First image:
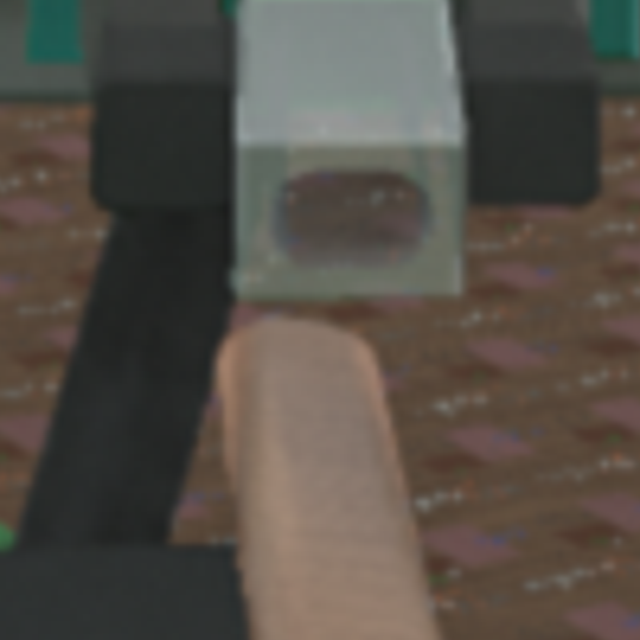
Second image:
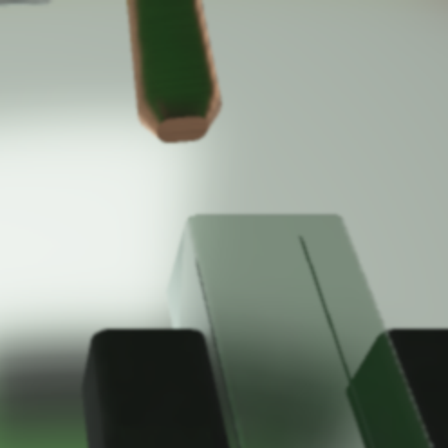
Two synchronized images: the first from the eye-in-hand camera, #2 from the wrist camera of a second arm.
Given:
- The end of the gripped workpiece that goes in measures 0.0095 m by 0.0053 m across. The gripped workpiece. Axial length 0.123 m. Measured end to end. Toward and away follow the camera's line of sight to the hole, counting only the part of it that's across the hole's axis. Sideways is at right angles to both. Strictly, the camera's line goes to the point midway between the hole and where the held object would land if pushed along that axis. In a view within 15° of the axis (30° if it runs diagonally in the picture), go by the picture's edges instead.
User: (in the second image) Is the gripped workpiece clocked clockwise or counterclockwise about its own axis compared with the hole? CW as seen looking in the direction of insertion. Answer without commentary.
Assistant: Clockwise

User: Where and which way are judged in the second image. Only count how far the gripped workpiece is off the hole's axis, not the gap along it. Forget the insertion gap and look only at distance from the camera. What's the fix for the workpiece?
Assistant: Move it away from the camera.

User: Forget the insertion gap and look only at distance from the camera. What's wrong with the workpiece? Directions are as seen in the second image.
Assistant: Too close to the camera.

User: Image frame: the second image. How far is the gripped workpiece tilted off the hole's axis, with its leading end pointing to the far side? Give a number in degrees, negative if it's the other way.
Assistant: -2

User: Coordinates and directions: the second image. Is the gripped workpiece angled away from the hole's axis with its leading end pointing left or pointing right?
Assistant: Left

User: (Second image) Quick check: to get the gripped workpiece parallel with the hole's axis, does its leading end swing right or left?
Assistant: Right
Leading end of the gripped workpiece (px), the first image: [292, 346]
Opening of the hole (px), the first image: [351, 219]
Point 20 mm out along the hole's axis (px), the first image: [356, 338]
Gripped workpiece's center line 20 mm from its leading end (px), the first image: [317, 484]
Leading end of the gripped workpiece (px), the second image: [182, 130]
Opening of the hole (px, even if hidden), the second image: [249, 255]
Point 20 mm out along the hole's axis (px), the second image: [214, 132]
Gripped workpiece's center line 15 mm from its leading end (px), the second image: [171, 56]
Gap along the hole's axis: 20 mm
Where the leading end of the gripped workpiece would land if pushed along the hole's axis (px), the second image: [212, 251]
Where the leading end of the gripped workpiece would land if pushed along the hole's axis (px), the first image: [291, 228]

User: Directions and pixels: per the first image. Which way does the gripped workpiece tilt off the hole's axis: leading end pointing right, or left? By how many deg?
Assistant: 4 deg left

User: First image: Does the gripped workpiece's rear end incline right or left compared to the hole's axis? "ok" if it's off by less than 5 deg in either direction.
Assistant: ok
